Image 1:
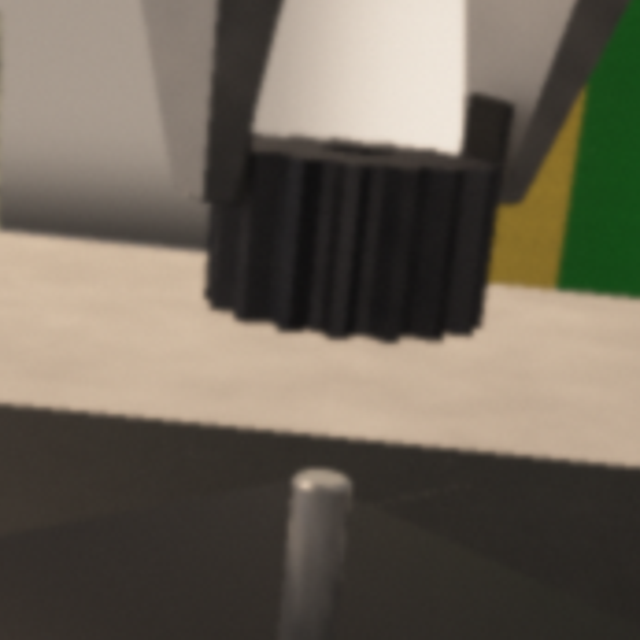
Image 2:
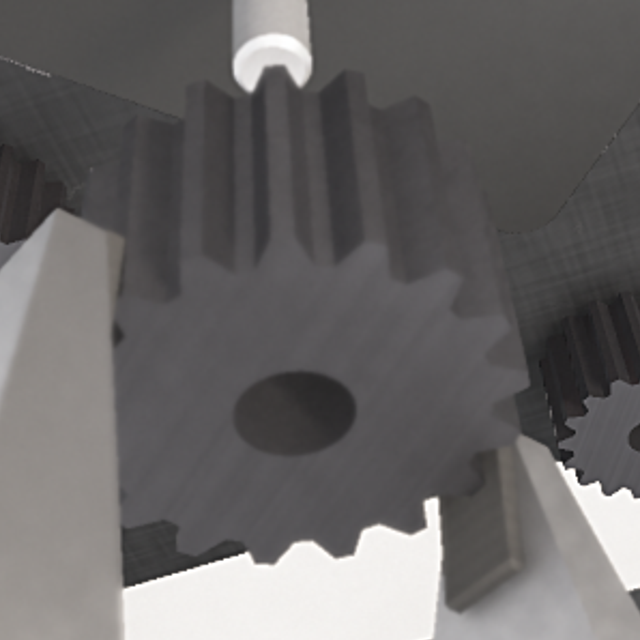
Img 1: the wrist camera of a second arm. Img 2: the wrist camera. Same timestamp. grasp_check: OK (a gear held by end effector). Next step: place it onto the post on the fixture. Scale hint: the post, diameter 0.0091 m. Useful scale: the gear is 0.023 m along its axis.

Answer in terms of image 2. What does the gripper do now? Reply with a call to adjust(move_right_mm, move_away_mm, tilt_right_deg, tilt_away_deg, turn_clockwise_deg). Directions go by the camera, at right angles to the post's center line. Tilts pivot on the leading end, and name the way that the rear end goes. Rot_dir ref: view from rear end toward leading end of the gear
adjust(-0.6, -0.3, 0, 0, 0)

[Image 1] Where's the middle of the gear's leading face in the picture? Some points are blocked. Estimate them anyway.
(342, 310)

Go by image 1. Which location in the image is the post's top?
(322, 477)

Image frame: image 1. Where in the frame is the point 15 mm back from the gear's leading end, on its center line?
(353, 209)

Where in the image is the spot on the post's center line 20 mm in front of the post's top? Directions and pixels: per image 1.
(335, 352)

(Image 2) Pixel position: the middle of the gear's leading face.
(285, 229)

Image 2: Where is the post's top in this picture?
(272, 71)

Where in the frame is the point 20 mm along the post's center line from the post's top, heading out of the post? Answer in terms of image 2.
(277, 185)

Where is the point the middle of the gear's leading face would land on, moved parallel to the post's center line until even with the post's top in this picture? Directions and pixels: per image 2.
(277, 73)

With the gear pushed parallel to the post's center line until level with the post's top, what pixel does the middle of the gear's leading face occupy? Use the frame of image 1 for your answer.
(326, 477)
